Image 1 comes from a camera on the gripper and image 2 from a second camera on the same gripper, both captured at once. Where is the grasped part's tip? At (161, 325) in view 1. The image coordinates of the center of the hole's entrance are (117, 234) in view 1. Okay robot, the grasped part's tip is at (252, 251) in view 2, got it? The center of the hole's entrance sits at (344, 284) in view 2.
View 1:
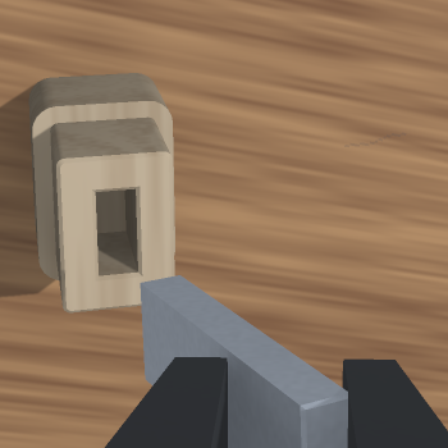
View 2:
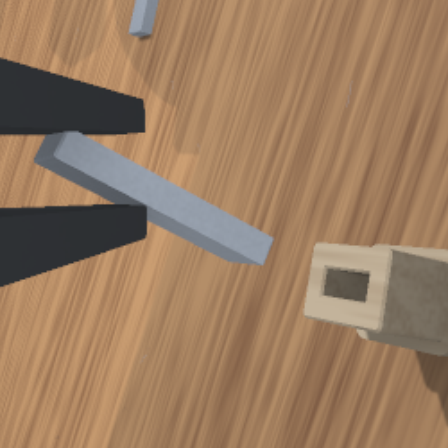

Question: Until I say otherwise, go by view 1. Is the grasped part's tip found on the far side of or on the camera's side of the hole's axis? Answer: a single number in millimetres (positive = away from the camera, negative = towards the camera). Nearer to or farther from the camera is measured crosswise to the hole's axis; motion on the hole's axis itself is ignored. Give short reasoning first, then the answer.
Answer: View 1: tip at (161, 325), hole at (117, 234)
View 2: tip at (252, 251), hole at (344, 284)
Let g be the gap along the axis, d the offset away from view 1's camera, and s the offset to the right in view 1
s ≈ 1.6 mm
In view 1 it looks 9.3 mm out along the axis: 0.38 g + 0.93 d - 0.02 s = 9.3
In view 2 it looks 13.0 mm out along the axis: 0.74 g - 0.65 d + 0.17 s = 13.0
Solving: g = 19.1 mm, d = 2.2 mm
So: 2.2

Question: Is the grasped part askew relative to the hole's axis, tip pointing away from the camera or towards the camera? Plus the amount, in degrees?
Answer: Away, 2°

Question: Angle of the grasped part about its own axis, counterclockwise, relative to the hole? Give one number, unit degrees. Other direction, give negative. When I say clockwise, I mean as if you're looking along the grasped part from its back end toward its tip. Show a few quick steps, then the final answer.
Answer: Across its tip, its midline runs from (141, 330) to (181, 321)
Matched to the hole, that would run from (141, 330) to (181, 321)
So it's rolled about 0°
So: 0

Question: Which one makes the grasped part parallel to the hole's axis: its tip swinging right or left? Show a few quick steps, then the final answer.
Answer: Tip at (161, 325)
20 mm back along its center line: (258, 405)
If it were straight, that would be at (196, 439)
The difference has a component of 69.1 px right
At about 13.04 px/mm, that's 69.1 / 13.04 = 5.3 mm
Its back end leans asin(5.3 / 20) = 15° that way, so its tip points left
So: Right

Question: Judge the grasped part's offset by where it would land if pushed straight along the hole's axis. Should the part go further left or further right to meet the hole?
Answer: left

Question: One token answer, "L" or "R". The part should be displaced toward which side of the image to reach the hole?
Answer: L

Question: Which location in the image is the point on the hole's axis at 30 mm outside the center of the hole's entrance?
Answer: (153, 364)

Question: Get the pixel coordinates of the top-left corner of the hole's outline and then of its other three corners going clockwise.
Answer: (95, 193), (136, 190), (138, 273), (99, 277)

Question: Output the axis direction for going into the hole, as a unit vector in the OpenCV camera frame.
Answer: [-0.24, -0.23, 0.94]

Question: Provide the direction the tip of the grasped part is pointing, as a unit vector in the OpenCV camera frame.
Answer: [-0.47, -0.12, 0.87]

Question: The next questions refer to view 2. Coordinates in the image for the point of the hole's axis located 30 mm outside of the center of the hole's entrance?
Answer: (176, 252)

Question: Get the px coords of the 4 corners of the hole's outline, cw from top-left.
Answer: (325, 268), (368, 273), (363, 302), (321, 295)

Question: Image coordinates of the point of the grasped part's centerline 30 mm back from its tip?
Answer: (57, 148)

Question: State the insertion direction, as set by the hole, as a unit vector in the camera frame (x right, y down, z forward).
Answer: [0.80, 0.21, 0.56]

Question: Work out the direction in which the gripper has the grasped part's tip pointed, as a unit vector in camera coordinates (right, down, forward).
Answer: [0.78, 0.45, 0.43]

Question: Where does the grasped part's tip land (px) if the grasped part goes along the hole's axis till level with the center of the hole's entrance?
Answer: (354, 272)

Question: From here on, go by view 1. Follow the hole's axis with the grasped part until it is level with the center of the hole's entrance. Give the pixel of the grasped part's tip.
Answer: (137, 247)

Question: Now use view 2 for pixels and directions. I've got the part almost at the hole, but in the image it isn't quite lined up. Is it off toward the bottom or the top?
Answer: top

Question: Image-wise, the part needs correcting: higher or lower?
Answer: Lower
